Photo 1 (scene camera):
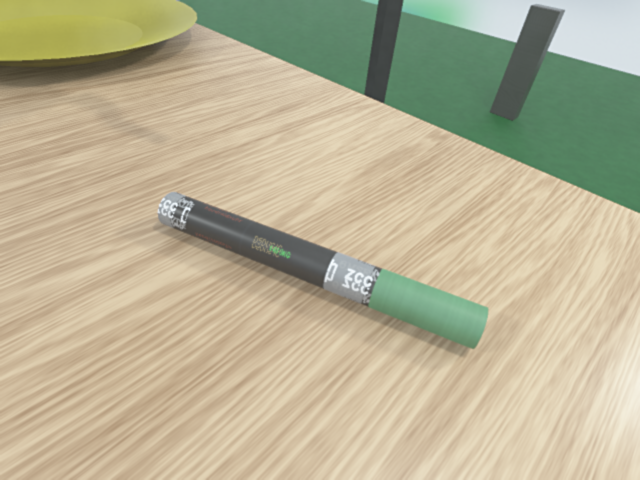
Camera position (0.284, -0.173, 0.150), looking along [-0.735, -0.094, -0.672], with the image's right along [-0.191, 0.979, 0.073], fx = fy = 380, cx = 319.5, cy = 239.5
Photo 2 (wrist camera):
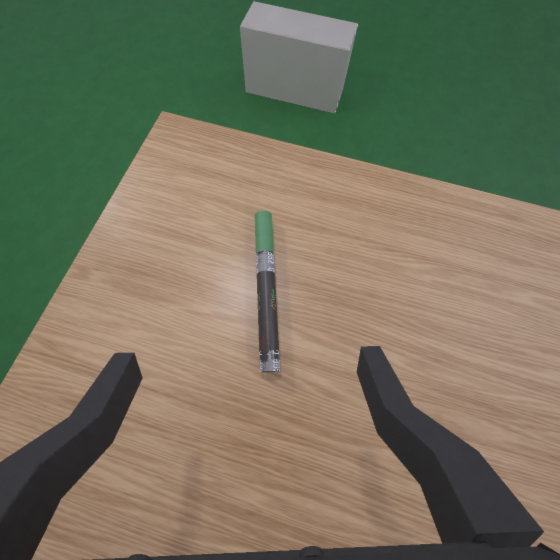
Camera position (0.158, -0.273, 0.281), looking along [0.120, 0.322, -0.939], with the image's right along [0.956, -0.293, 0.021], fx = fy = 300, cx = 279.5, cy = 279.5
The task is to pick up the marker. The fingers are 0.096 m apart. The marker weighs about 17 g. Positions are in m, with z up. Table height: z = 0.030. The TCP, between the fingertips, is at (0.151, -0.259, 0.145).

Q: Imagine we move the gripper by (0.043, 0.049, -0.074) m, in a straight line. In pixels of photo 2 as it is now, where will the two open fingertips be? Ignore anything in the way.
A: (230, 289) and (360, 286)

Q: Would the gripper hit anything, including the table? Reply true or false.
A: false

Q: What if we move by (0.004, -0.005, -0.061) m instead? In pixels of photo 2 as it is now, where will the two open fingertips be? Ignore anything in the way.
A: (188, 379) and (341, 374)

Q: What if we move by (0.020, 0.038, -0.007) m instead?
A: (173, 280) and (362, 276)

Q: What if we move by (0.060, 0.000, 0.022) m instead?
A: (272, 314) and (514, 308)

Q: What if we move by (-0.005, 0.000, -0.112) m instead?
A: (191, 378) and (314, 375)
